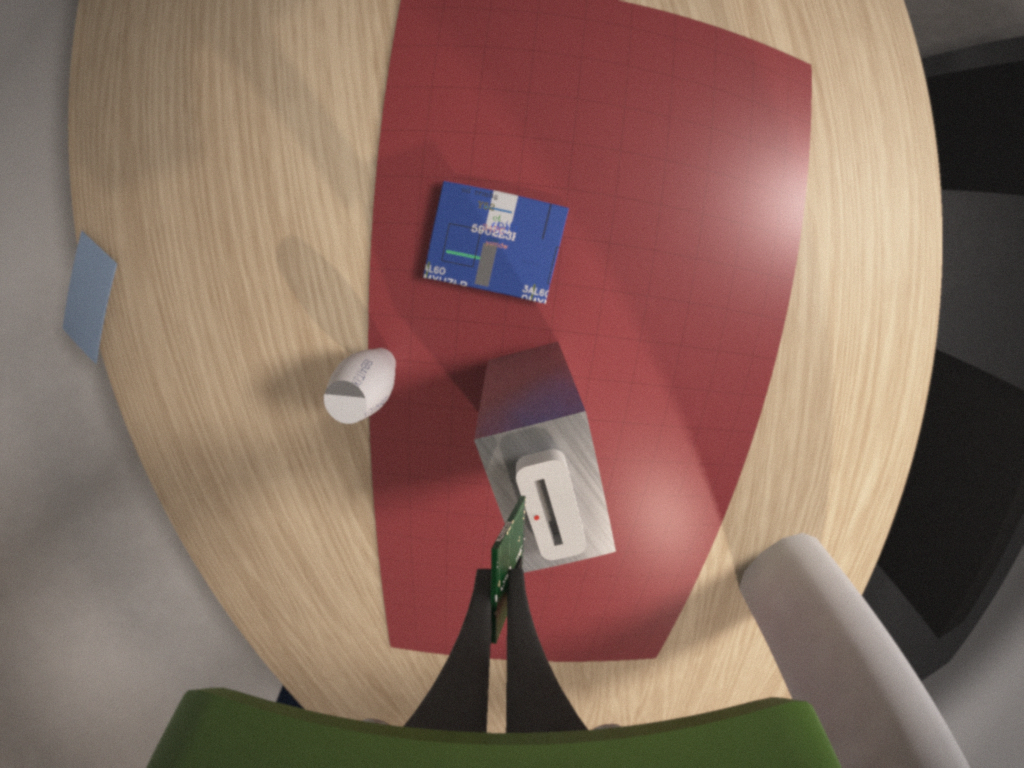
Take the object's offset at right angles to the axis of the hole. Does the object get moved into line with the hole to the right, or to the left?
right
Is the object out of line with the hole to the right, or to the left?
left
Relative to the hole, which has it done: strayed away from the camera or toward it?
away
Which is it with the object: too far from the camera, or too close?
Too far from the camera, 1.3 mm.
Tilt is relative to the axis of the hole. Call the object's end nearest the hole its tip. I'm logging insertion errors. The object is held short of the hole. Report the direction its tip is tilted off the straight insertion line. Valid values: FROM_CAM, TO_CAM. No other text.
FROM_CAM
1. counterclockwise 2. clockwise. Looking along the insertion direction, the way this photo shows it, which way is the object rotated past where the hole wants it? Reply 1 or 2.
2
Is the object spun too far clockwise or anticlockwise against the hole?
clockwise
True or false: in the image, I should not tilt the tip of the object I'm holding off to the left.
False
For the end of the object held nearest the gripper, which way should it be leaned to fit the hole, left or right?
right
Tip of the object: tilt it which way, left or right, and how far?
9° to the left
